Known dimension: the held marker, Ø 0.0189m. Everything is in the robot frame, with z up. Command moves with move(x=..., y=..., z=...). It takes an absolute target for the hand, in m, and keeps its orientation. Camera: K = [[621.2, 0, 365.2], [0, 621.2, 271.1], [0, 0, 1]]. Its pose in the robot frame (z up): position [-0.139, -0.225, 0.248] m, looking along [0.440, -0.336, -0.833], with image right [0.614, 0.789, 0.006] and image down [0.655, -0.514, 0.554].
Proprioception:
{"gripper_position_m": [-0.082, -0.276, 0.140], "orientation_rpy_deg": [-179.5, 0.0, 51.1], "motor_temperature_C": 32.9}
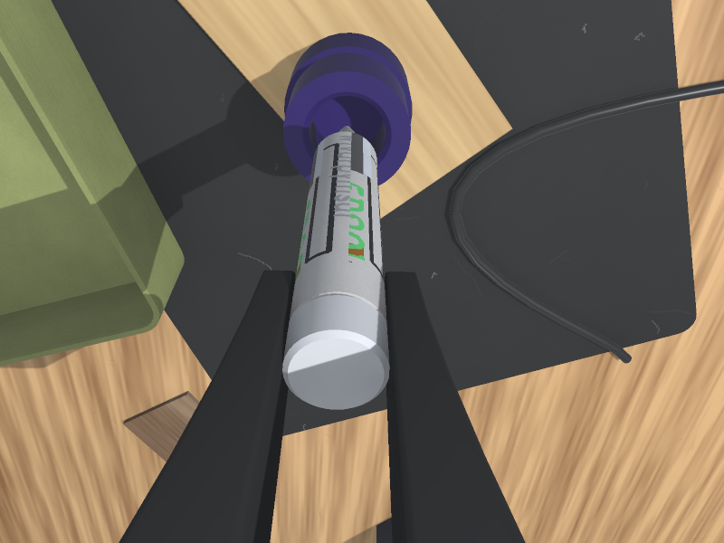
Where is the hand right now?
[-0.082, -0.276, 0.140]

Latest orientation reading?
[-179.5, 0.0, 51.1]

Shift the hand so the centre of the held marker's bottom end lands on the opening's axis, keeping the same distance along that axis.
move(x=-0.079, y=-0.278, z=0.140)
